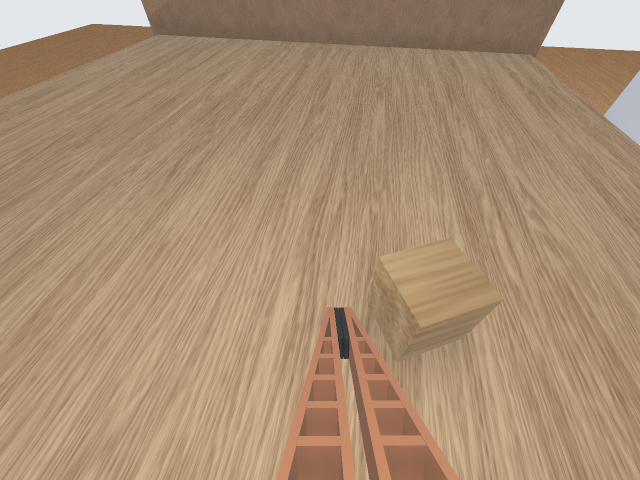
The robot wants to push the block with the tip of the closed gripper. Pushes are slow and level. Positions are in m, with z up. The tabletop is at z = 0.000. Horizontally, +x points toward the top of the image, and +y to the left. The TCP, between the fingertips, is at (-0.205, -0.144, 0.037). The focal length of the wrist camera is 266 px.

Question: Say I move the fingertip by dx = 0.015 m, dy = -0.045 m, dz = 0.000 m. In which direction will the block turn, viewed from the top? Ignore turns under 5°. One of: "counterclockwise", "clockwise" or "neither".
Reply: neither

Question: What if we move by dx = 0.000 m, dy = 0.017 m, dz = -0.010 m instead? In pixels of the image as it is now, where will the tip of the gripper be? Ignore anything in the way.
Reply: (303, 325)

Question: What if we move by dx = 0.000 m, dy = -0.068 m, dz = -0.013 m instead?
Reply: (465, 327)

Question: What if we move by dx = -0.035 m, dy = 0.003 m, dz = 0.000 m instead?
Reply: (334, 398)

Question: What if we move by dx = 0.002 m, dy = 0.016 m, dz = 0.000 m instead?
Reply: (305, 312)
